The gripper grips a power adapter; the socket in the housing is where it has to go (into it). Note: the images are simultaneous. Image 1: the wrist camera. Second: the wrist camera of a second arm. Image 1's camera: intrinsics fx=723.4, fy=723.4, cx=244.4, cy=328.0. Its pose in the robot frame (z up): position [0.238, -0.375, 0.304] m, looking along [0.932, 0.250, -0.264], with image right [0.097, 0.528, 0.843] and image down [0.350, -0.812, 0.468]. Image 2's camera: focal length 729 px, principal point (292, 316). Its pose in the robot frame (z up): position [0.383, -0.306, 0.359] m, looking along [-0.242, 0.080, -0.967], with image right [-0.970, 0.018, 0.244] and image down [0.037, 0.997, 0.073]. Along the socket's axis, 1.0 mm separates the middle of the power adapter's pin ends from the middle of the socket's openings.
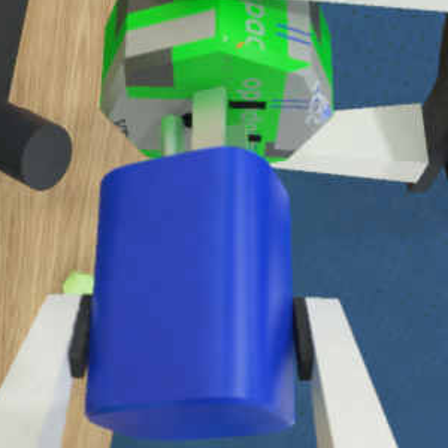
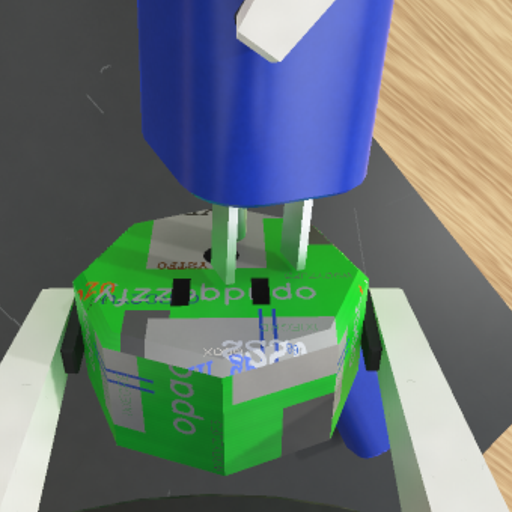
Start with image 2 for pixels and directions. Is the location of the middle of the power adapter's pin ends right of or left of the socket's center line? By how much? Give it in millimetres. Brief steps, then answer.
Leading end at (245, 253), socket at (221, 274)
Gap along the axis ≈ 1.0 mm
Pushed straight in, it lands at (245, 258)
Its miss has a component of 24.6 px right
Scale that way ≈ 5.95 px/mm
Offset = 24.6 / 5.95 = 4.1 mm
Answer: right, 4.1 mm
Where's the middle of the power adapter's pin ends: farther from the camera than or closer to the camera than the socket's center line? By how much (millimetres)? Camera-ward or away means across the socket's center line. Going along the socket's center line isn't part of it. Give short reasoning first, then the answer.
Image 2: leading end at (245, 253), socket at (221, 274)
Image 1: leading end at (198, 114), socket at (221, 121)
Let g be the gap along the axis, d the offset away from image 2's camera, and s the offset to the right in image 2
s ≈ 4.1 mm
In image 2 it looks 3.4 mm out along the axis: 0.84 g + 0.55 d - 0.01 s = 3.4
In image 1 it looks -4.8 mm across the axis (right is positive): -1.0 d + 0.01 s = -4.8
Solving: g = 0.9 mm, d = 4.8 mm
Answer: farther, 4.8 mm
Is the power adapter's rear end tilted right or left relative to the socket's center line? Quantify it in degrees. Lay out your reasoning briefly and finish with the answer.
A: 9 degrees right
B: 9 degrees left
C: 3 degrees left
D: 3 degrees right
Leading end at (245, 253)
30 mm back along its center line: (255, 78)
If it were straight, that would be at (245, 78)
The difference has a component of 10.2 px right
At about 6.84 px/mm, that's 10.2 / 6.84 = 1.5 mm
Its rear end leans asin(1.5 / 30) = 3° that way, so its leading end points left
Answer: D
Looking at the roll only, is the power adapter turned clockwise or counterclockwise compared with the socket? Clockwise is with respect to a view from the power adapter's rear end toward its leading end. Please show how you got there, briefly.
Across its leading end, its midline runs from (206, 260) to (282, 246)
Matched to the socket, that would run from (203, 251) to (286, 254)
So it's rolled about 23° counterclockwise
Answer: counterclockwise
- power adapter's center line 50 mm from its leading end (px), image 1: (193, 345)
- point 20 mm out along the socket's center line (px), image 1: (220, 207)
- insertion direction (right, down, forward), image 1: [0.00, -0.96, 0.28]
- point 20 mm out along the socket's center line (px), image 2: (218, 161)
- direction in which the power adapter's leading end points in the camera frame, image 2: [-0.09, 0.80, 0.59]
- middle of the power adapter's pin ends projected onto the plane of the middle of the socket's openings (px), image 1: (198, 109)
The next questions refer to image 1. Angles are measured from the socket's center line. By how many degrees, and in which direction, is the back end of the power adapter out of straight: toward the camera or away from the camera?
3°, toward the camera
